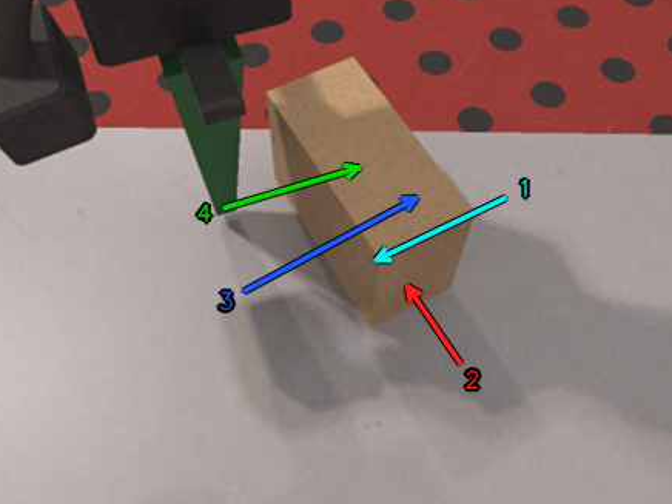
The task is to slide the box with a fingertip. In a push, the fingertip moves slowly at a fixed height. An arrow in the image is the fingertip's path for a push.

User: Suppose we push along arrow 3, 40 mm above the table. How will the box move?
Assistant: It slides, and turns counterclockwise by about 40° (seen from above).
